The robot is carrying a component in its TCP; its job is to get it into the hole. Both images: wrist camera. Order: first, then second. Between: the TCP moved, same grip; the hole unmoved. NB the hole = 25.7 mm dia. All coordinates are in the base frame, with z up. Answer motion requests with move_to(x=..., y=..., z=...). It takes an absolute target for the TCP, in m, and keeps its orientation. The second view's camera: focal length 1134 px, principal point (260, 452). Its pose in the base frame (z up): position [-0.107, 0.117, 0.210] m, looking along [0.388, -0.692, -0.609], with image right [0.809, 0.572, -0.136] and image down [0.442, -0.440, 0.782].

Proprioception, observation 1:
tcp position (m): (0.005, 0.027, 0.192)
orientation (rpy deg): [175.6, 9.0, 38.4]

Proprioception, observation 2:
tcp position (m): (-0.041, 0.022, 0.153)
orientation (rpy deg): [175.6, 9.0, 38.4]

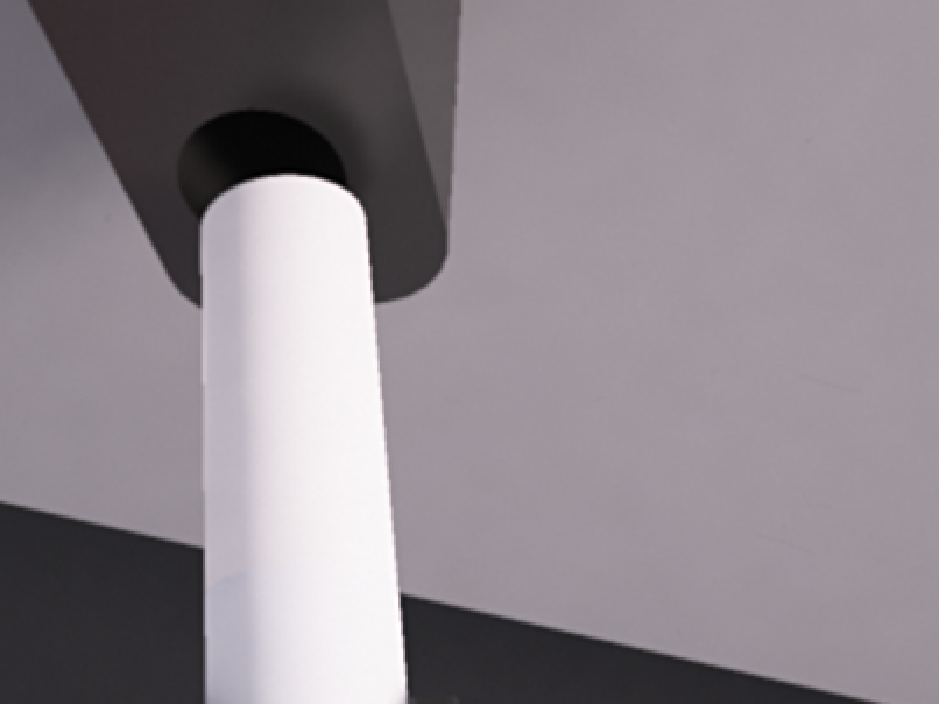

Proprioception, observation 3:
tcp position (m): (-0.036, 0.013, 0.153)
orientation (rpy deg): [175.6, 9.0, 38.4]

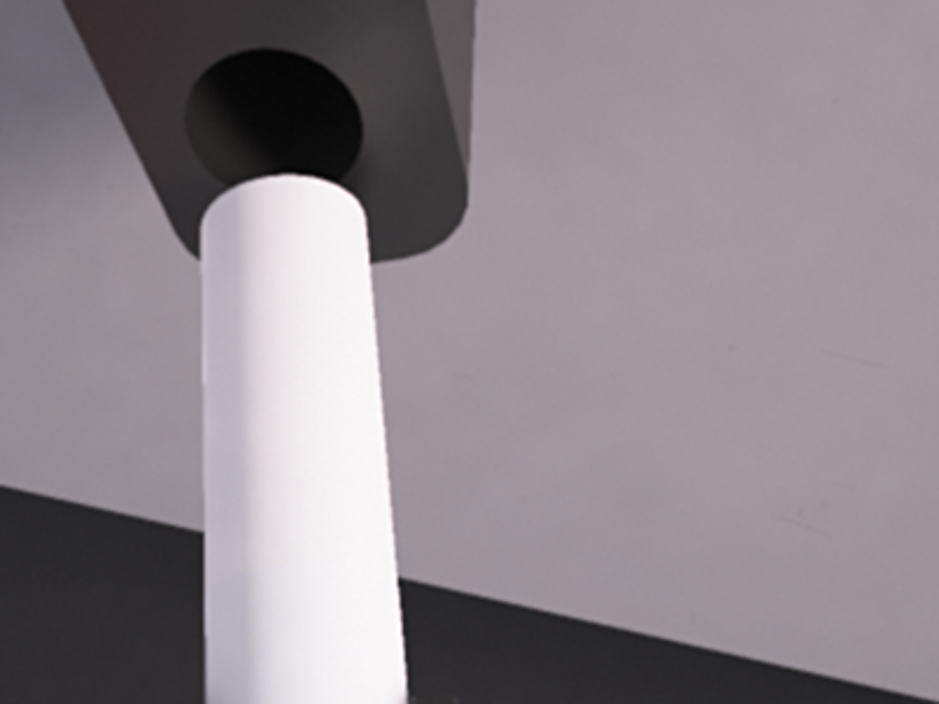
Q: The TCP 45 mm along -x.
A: move_to(x=-0.081, y=0.013, z=0.153)
